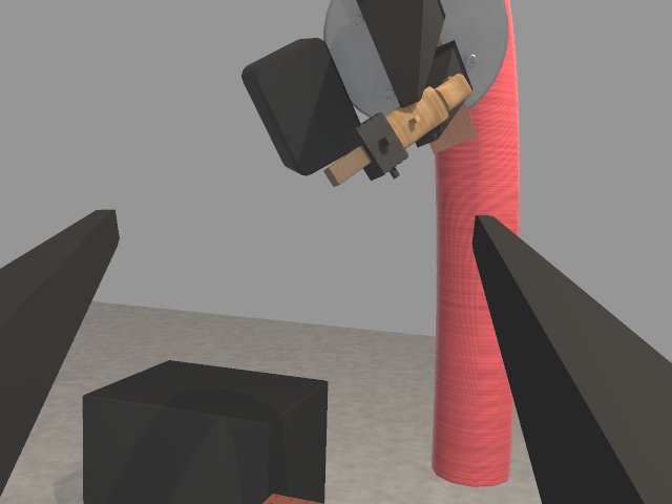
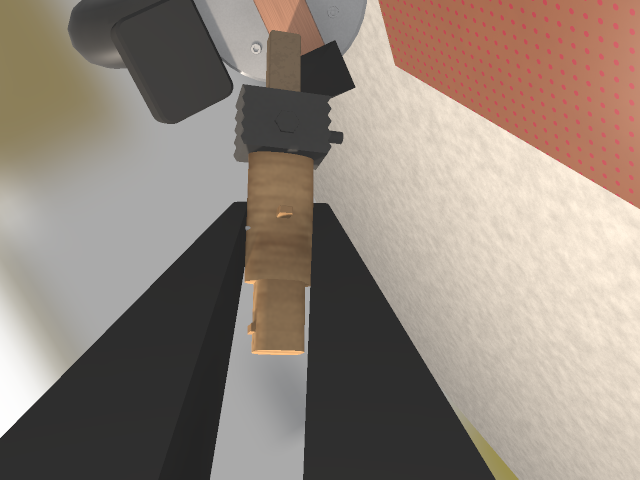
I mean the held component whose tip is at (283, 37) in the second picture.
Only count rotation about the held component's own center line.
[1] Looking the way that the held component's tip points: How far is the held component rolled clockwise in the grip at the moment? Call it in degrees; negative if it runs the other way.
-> 15

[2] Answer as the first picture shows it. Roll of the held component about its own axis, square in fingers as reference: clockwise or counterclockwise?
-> Counterclockwise

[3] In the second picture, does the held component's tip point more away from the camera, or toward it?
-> Away
